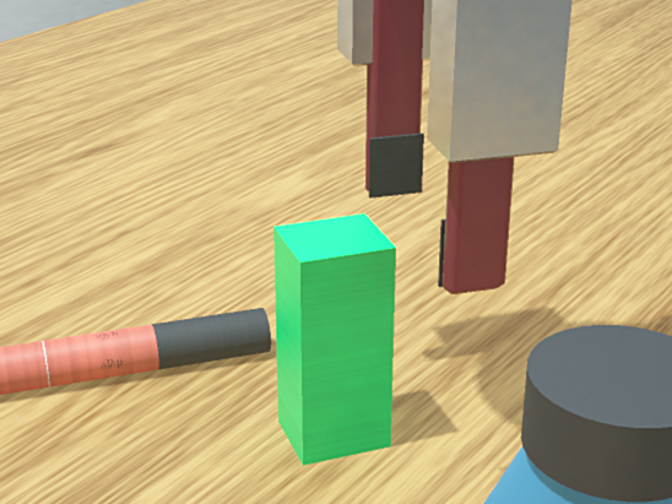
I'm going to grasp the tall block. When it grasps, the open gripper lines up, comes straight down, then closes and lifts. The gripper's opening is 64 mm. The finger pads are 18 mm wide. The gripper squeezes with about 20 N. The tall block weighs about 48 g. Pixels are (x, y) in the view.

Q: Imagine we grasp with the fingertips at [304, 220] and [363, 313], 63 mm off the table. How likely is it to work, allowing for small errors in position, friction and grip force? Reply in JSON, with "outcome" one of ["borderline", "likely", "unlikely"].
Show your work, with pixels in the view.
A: Way in: clear.
The fingers overlap it by 7 mm from their tips.
Width at the pads: 26 mm
Once gripped, the pads press on it head-on.
Weight: about 48 g
Center of mass: [333, 339], 1 mm horizontally from the middle of where it's gripped
The pads can hold that.
Answer: {"outcome": "likely"}
